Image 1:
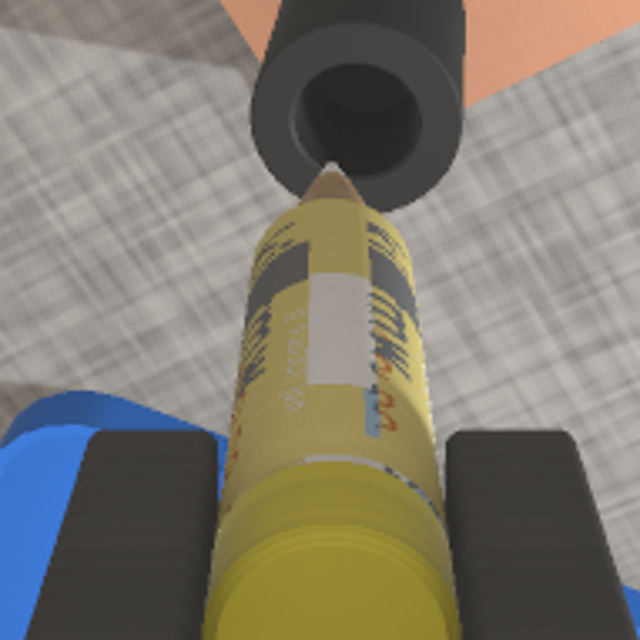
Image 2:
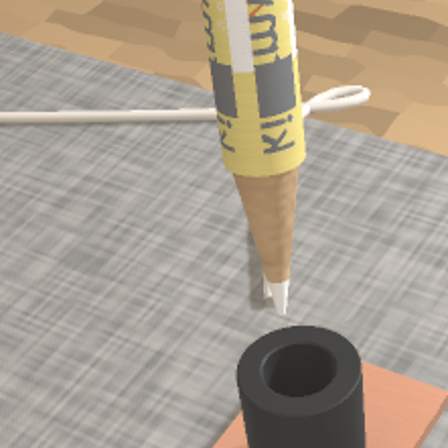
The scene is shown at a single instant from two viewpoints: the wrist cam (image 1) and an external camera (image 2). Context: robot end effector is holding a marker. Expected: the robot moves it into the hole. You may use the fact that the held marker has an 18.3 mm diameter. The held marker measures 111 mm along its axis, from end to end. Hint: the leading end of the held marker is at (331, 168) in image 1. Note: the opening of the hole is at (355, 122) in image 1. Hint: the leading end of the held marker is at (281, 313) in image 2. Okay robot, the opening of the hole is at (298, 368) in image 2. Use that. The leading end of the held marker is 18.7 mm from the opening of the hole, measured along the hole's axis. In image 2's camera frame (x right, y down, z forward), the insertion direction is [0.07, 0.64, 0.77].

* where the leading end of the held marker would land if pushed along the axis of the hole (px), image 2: (288, 367)
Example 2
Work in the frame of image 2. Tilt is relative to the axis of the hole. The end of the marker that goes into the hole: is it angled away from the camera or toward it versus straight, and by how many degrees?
Toward the camera, 11°
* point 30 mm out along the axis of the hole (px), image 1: (339, 220)
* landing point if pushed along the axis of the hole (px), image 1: (342, 111)
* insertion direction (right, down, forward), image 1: [0.09, -0.45, 0.89]
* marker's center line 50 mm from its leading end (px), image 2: (259, 114)
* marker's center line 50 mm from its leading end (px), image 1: (331, 308)
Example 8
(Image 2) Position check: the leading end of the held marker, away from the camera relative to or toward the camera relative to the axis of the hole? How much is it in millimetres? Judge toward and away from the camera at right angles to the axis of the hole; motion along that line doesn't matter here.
away, 0.9 mm
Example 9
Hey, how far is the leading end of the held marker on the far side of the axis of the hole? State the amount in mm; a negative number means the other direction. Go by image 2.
0.9
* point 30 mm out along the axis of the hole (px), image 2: (288, 279)
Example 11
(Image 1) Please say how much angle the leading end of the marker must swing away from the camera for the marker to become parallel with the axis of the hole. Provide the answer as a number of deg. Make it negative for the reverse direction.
-11
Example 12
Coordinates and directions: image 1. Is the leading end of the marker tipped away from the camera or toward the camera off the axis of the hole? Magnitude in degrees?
away, 11°
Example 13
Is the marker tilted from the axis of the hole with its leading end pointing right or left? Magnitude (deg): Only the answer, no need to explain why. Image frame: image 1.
left, 3°
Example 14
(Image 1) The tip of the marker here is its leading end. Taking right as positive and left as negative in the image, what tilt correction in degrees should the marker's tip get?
3°
